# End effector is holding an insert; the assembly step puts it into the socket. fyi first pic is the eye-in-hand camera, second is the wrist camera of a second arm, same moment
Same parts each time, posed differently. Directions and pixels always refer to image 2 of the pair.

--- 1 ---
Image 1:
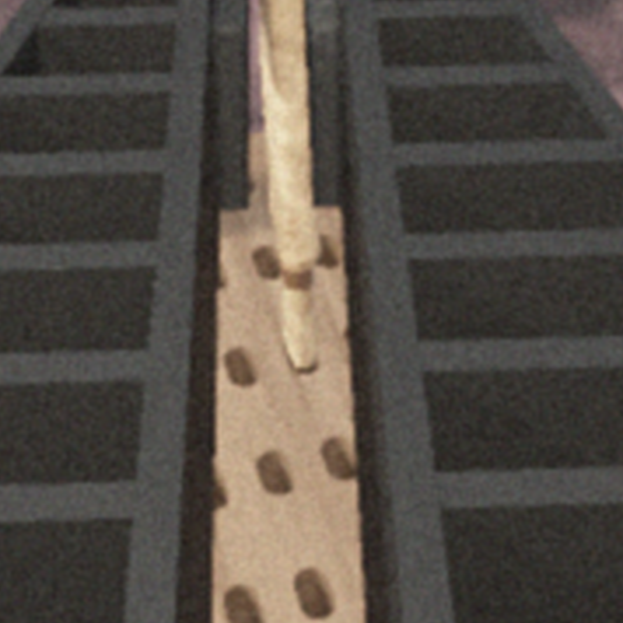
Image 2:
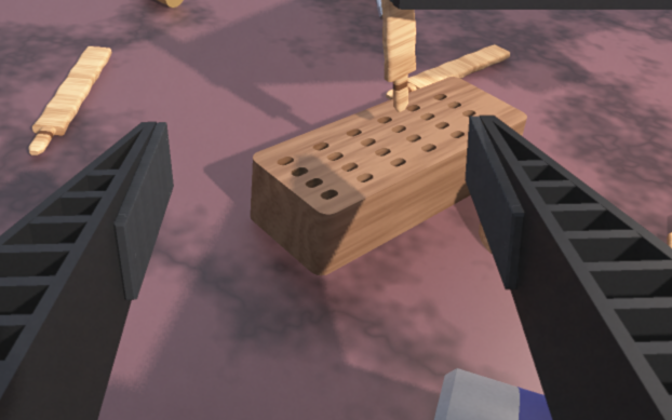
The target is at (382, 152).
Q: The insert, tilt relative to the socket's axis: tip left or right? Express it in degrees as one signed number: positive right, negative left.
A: +8

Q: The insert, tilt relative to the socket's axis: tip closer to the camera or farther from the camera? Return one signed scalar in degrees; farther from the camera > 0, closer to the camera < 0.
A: +10
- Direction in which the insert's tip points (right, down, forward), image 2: [0.07, 0.78, 0.62]
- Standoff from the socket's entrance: 11.1 mm

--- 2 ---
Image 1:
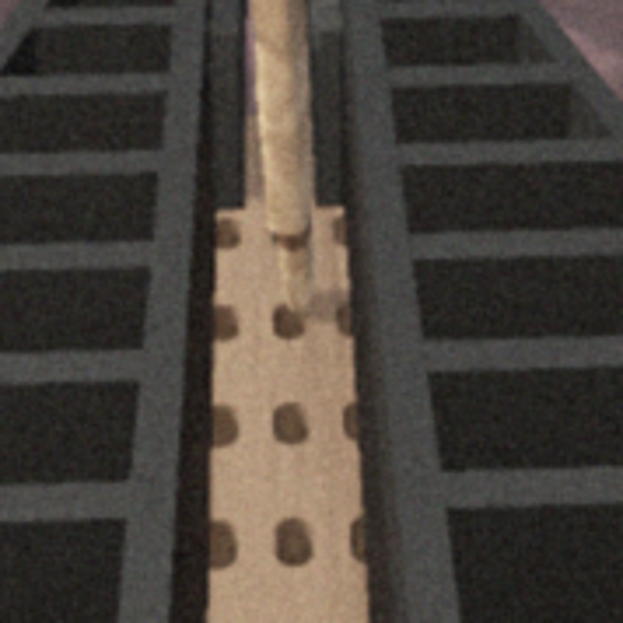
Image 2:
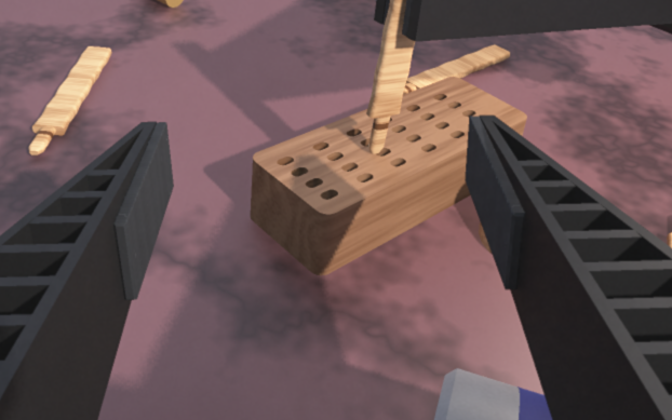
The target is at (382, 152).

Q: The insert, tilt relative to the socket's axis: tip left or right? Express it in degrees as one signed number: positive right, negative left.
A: -3

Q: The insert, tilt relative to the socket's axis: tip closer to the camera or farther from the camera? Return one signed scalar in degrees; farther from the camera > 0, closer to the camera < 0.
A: -1
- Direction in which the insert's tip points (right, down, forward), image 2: [-0.15, 0.86, 0.49]
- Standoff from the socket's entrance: 0.2 mm
